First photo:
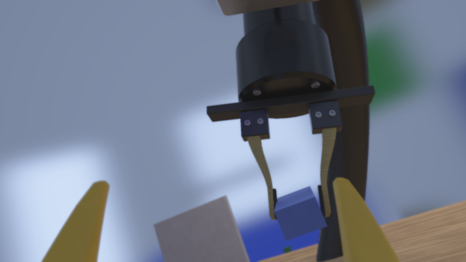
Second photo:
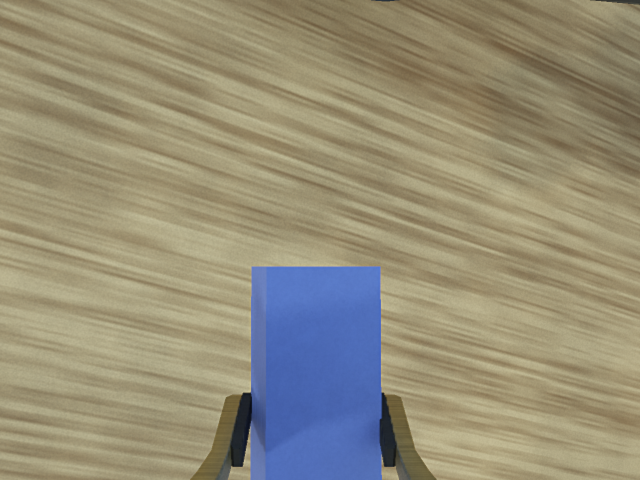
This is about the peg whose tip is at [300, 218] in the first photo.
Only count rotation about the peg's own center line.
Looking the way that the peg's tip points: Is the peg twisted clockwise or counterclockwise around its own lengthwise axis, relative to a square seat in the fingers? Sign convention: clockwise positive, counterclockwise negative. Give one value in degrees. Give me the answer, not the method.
16

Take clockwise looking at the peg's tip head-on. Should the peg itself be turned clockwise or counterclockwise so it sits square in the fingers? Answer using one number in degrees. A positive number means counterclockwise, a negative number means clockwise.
-16
